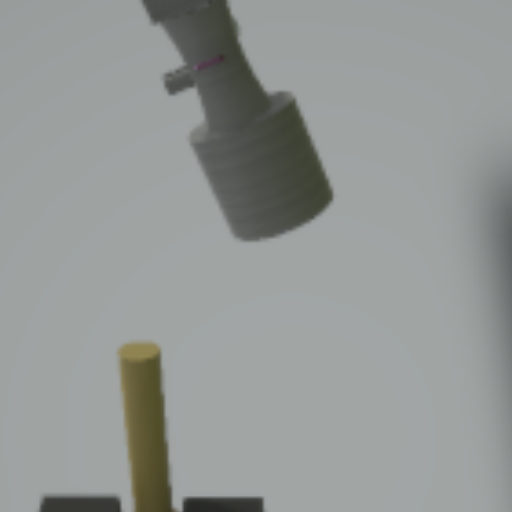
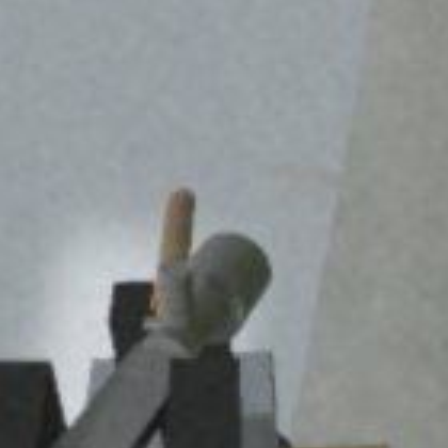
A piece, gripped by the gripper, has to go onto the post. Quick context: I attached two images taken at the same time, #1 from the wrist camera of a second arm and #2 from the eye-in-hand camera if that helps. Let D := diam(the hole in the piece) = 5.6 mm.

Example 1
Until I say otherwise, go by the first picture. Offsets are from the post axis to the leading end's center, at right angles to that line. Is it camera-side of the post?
No.
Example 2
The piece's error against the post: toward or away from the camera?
Away
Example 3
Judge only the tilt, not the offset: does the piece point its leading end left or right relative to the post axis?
Right
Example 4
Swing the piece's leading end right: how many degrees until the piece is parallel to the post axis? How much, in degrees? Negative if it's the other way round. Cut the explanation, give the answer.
-22
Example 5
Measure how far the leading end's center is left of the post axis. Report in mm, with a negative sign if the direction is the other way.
-19.2
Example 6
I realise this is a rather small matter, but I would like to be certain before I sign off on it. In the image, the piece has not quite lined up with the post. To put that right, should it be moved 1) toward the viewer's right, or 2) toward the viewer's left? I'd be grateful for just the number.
2
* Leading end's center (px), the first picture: [283, 214]
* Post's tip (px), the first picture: [139, 350]
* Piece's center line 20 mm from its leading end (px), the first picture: [227, 86]
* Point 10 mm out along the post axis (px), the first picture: [132, 272]
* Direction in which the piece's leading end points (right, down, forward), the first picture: [0.37, 0.77, 0.53]
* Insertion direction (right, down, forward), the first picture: [0.00, 0.85, 0.52]
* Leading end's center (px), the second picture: [234, 266]
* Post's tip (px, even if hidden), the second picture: [161, 364]
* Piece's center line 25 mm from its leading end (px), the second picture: [182, 336]
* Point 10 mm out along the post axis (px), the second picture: [158, 390]
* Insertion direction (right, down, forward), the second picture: [0.00, -0.50, 0.87]
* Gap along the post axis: 8.0 mm
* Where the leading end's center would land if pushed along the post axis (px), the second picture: [233, 248]
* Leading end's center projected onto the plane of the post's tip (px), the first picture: [283, 267]
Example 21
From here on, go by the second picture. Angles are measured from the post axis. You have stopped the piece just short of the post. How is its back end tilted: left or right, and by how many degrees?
Left, 21°
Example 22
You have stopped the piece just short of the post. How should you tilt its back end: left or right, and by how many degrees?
Right, 21°
